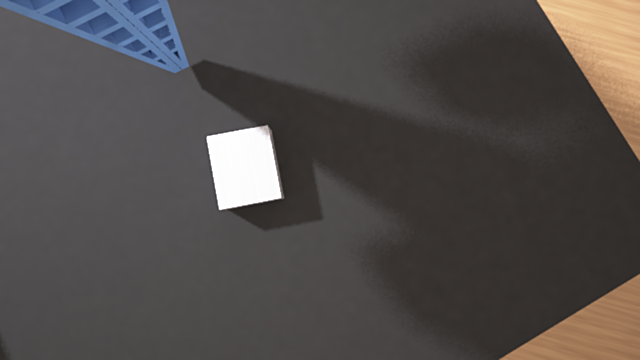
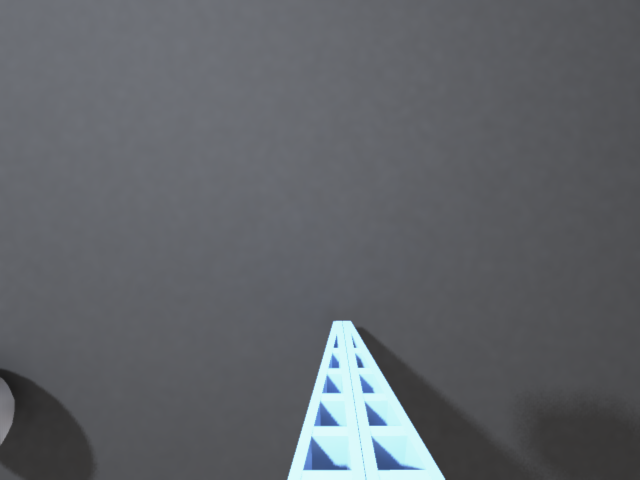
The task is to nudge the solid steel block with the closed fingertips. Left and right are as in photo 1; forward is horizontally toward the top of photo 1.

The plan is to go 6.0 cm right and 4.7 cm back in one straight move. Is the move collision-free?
No
